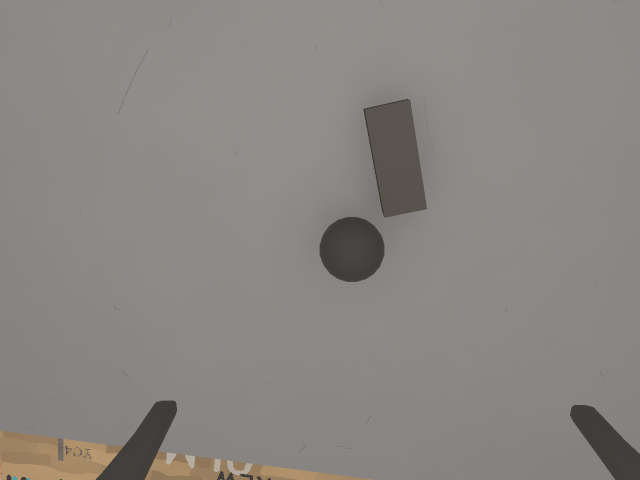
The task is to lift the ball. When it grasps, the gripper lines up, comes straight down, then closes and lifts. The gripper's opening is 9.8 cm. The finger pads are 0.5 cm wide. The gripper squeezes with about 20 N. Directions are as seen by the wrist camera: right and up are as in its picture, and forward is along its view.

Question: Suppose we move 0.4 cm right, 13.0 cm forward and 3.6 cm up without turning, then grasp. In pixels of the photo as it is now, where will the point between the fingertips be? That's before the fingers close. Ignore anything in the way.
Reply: [352, 252]

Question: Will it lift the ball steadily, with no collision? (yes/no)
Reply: yes
